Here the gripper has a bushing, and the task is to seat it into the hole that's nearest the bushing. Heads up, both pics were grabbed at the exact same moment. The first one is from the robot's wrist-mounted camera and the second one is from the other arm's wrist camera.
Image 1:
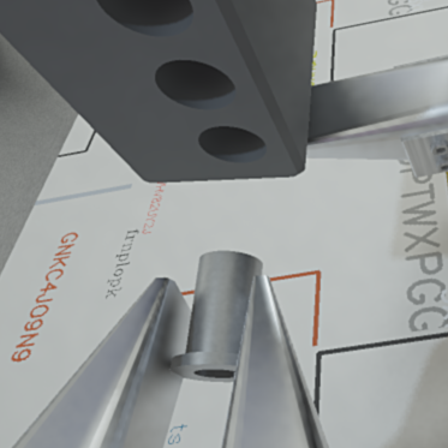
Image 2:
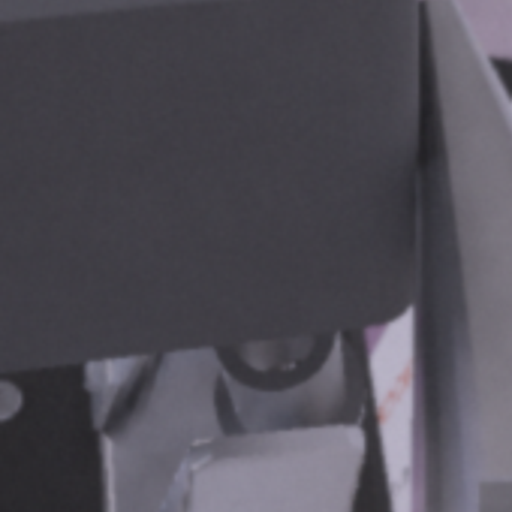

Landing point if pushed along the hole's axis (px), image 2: (249, 222)
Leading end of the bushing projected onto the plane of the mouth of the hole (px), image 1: (245, 151)
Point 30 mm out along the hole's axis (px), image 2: (253, 334)
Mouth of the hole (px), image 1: (233, 145)
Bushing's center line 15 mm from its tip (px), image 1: (221, 340)

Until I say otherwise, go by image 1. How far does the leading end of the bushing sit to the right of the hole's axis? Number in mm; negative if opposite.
+2.5

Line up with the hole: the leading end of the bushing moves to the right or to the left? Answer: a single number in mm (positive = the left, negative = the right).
+2.5
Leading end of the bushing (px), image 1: (231, 262)

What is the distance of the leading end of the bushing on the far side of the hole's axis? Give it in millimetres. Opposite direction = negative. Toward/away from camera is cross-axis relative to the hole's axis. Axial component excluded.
+1.5

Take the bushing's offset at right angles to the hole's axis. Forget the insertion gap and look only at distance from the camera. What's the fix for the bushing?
Move it toward the camera.
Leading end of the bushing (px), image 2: (275, 329)
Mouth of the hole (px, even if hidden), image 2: (218, 206)
